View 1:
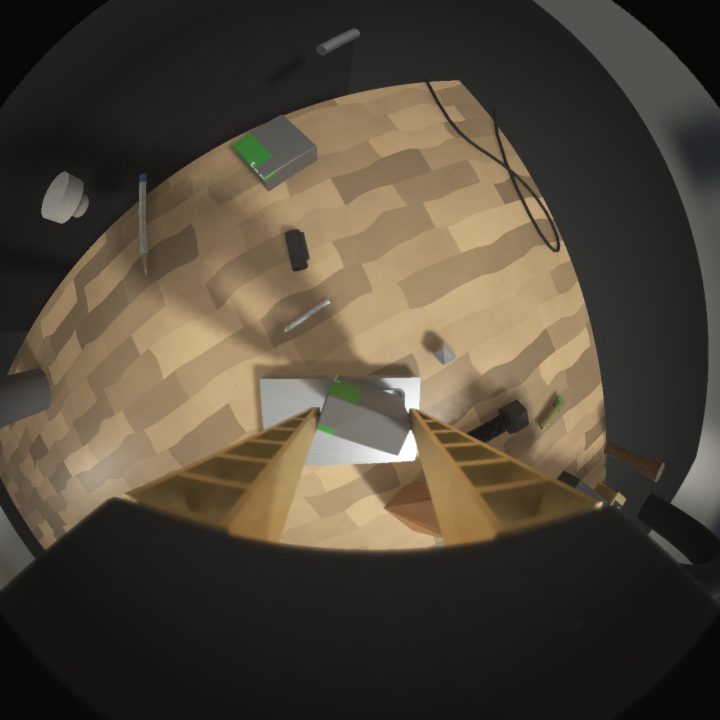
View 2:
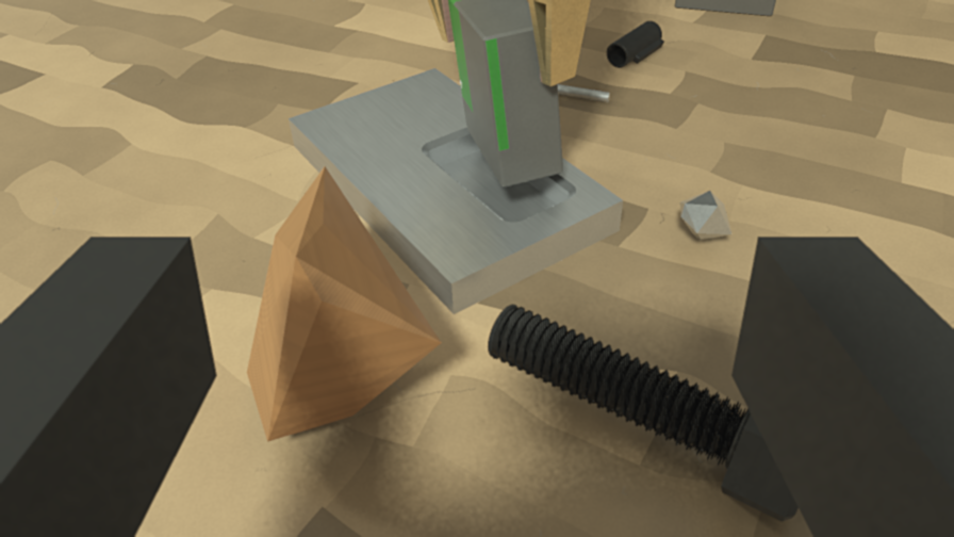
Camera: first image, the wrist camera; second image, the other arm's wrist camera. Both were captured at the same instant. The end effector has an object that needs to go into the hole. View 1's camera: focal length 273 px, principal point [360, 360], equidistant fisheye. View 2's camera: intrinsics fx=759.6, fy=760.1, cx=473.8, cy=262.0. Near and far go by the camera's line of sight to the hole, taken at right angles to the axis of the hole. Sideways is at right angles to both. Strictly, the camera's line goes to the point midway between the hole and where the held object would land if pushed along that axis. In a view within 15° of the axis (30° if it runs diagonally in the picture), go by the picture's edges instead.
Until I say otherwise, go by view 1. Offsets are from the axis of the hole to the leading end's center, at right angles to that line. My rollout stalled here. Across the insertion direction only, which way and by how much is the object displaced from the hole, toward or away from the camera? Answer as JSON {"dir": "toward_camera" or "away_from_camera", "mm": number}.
{"dir": "toward_camera", "mm": 8}
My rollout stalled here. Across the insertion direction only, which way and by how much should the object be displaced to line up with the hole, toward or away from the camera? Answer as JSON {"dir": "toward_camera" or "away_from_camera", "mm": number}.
{"dir": "away_from_camera", "mm": 8}
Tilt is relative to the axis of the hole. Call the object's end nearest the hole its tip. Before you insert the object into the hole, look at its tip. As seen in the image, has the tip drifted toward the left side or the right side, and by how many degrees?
The right side, 8 degrees
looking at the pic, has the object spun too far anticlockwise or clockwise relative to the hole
clockwise
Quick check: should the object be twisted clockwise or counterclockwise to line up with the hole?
counterclockwise
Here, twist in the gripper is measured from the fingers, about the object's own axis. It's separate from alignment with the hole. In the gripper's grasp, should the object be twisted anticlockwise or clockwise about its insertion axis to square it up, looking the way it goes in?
Anticlockwise
